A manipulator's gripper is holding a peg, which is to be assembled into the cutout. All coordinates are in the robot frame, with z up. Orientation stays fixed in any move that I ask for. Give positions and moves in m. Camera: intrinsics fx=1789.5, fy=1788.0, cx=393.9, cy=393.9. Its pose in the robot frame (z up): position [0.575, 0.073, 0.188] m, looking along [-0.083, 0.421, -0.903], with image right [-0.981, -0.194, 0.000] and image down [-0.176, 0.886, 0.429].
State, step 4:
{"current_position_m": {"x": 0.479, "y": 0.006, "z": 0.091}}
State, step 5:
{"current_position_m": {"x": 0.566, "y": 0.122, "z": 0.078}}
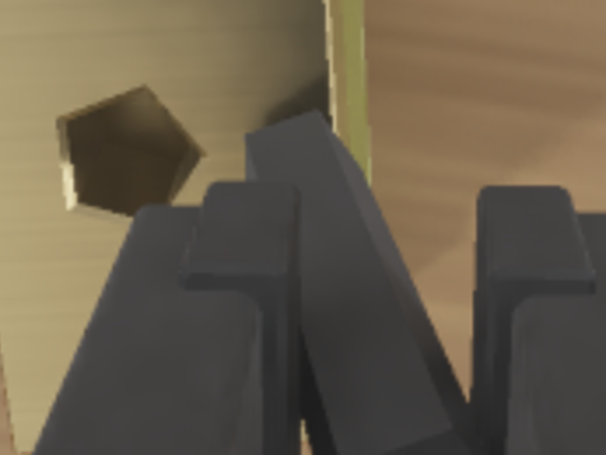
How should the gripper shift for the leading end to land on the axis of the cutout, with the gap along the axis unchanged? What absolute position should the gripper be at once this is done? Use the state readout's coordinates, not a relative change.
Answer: {"x": 0.581, "y": 0.125, "z": 0.078}
